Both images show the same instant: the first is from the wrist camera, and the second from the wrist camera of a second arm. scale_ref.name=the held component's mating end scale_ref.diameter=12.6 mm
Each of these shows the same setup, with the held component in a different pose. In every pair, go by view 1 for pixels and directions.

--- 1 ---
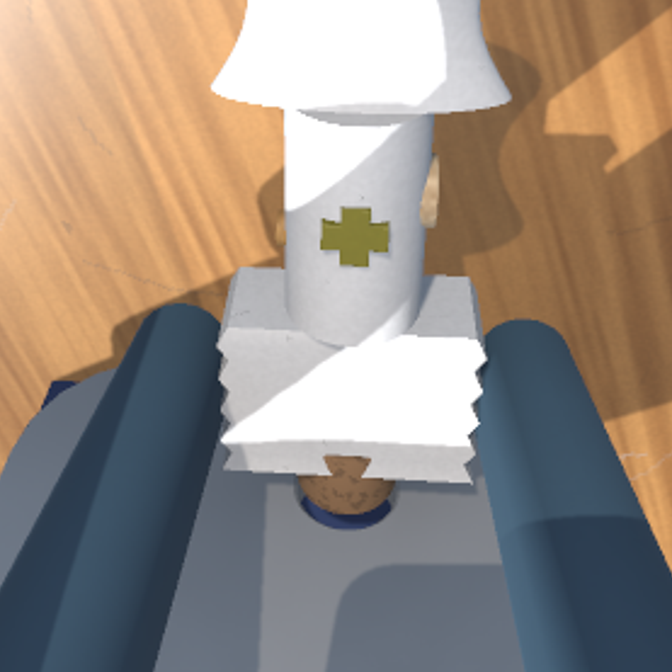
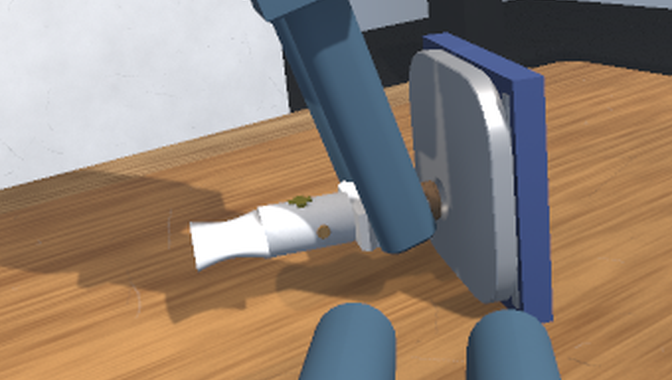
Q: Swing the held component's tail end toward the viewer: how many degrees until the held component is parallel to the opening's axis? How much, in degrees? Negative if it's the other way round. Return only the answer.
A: 0
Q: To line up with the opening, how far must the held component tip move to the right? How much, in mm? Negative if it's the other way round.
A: 0.1

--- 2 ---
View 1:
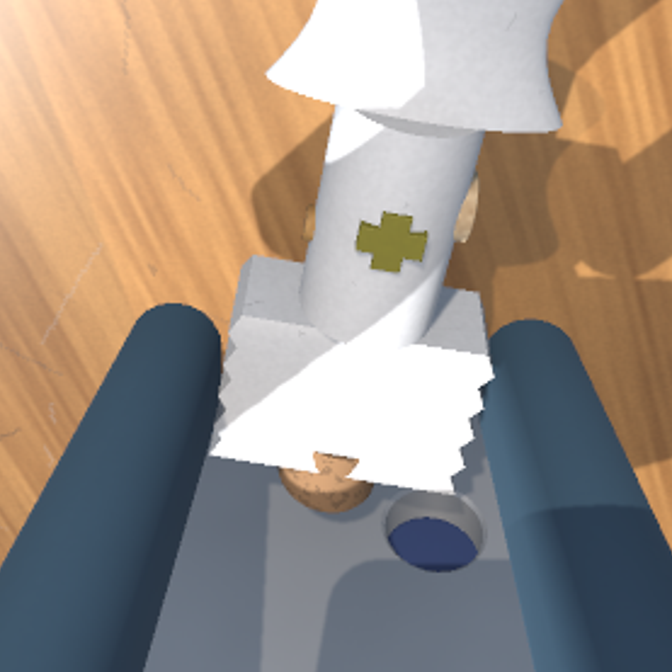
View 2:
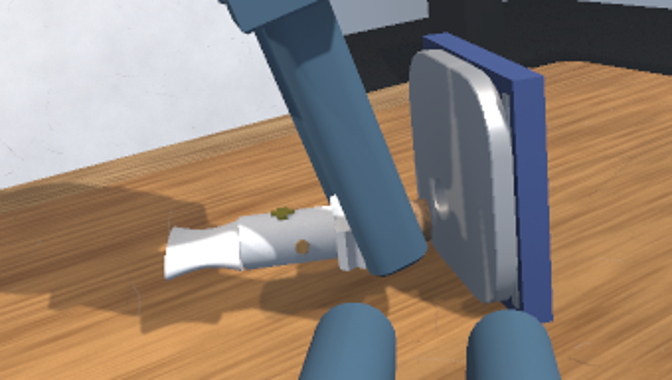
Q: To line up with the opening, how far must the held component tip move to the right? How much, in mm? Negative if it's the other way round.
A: 14.4

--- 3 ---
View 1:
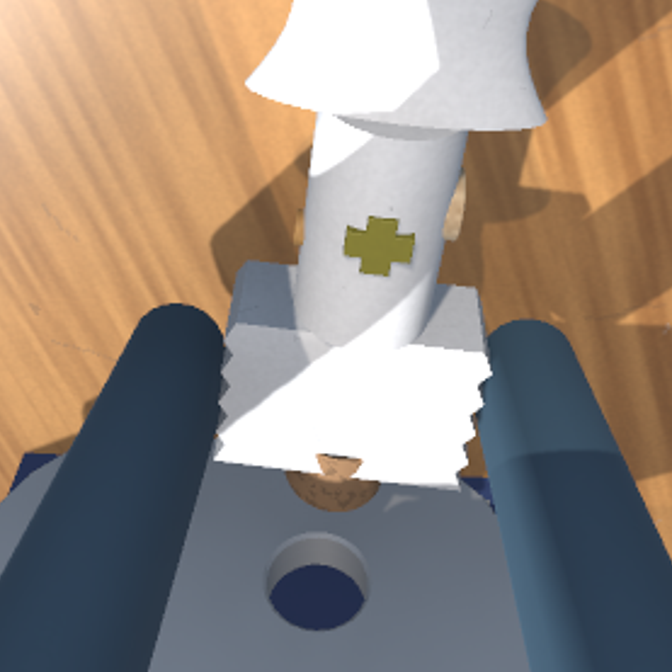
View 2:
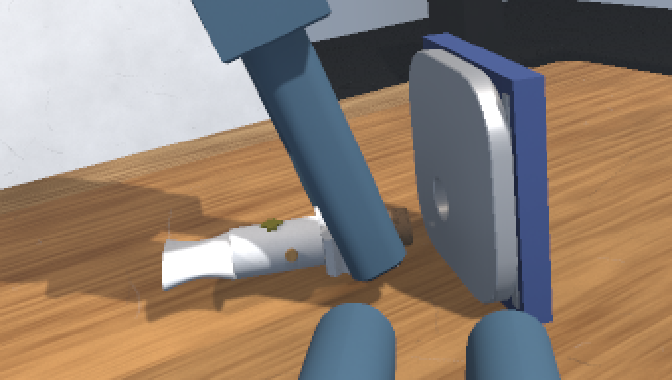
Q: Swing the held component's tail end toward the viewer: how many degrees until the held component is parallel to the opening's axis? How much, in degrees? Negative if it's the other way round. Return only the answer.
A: 0
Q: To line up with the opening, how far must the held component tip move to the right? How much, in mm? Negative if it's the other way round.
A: -1.7

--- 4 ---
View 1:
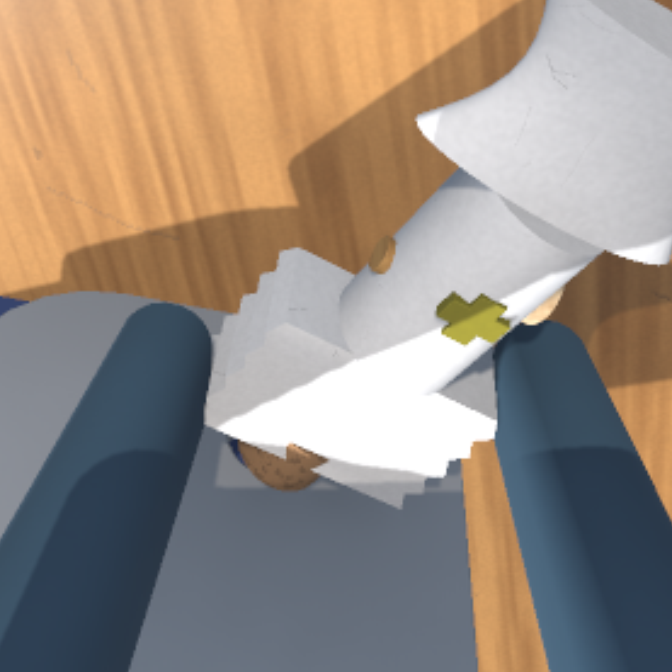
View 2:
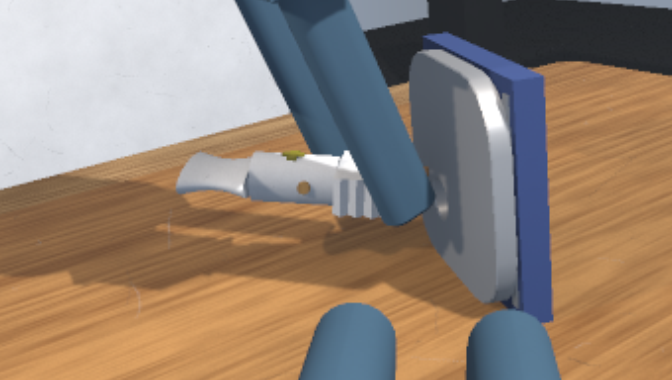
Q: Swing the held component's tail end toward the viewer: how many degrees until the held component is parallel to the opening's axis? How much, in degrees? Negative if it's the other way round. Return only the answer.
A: -5

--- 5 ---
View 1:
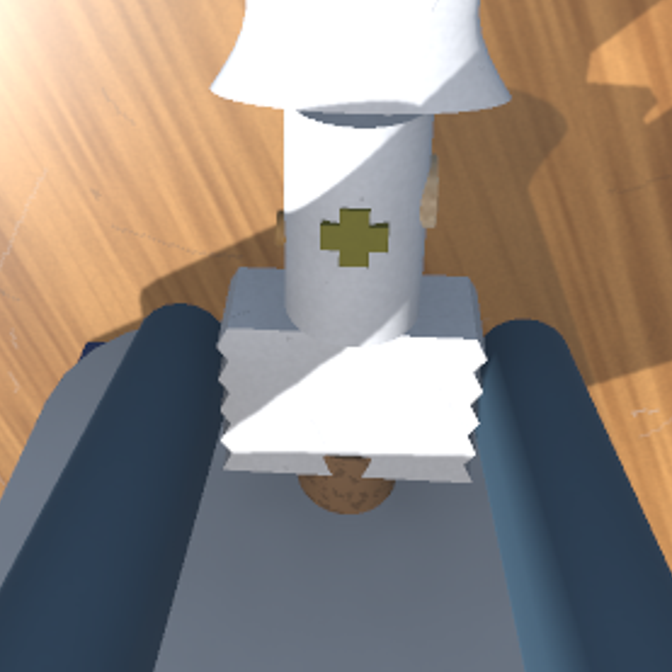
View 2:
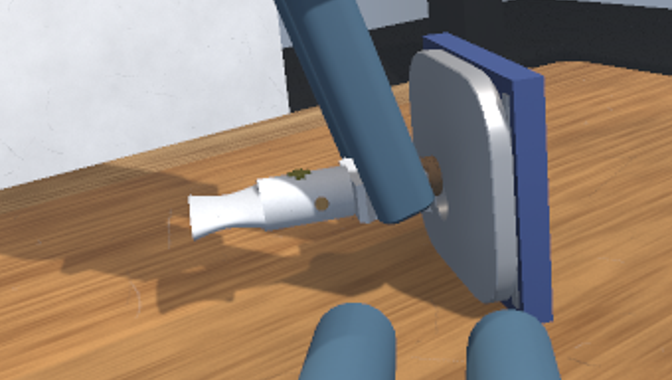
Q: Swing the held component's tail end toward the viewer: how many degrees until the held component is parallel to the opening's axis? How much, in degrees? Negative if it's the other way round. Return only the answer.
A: 0
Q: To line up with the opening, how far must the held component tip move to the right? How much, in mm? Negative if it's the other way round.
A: 1.6
